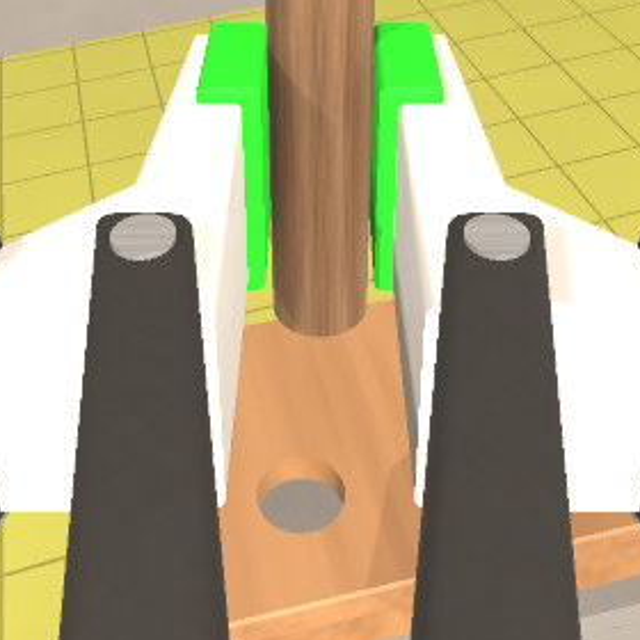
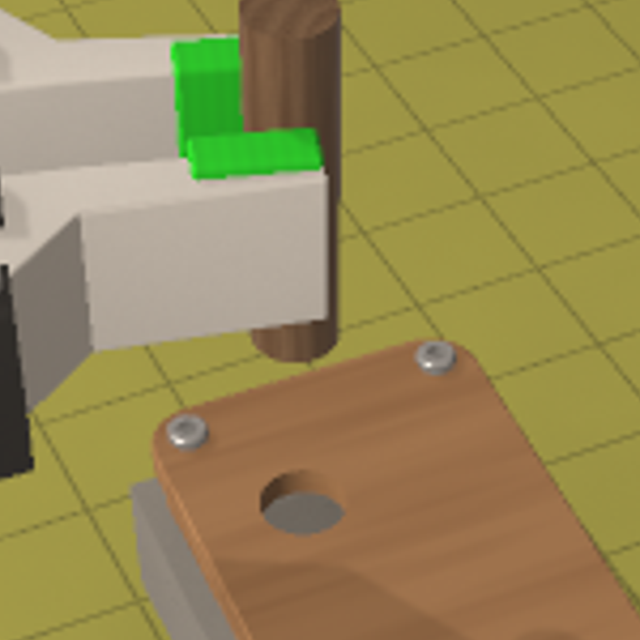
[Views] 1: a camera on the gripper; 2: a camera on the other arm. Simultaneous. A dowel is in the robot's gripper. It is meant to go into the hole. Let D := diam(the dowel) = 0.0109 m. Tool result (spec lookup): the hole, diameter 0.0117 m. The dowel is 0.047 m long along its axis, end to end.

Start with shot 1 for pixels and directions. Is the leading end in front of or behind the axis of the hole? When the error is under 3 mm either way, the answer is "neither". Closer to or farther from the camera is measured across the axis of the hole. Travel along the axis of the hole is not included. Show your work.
Shot 1: leading end at [319, 303], hole at [301, 493]
Shot 2: leading end at [295, 332], hole at [303, 502]
Let g be the gap along the axis, d the offset away from shot 1's camera, and s the offset to the right in shot 1
s ≈ 2.5 mm
In shot 1 it looks 20.0 mm out along the axis: 0.62 g + 0.79 d - 0.01 s = 20.0
In shot 2 it looks -0.1 mm across the axis (right is positive): 0.99 d + 0.12 s = -0.1
Solving: g = 32.8 mm, d = -0.4 mm
Final answer: neither
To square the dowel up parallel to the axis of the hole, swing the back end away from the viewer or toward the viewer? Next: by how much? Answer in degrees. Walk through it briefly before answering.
Leading end at [319, 303]
30 mm back along its center line: [319, 78]
If it were straight, that would be at [320, 81]
The difference has a component of 2.9 px away from the viewer
At about 4.87 px/mm, that's 2.9 / 4.87 = 0.6 mm
Its back end leans asin(0.6 / 30) = 1° that way, so its leading end points toward the viewer
Final answer: Toward, 1°
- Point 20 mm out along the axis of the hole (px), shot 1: [299, 382]
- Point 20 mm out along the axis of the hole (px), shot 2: [298, 393]
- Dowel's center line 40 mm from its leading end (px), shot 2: [290, 60]
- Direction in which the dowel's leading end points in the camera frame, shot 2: [-0.03, 0.60, 0.80]
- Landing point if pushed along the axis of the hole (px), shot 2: [303, 516]
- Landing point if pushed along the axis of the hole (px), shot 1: [319, 496]
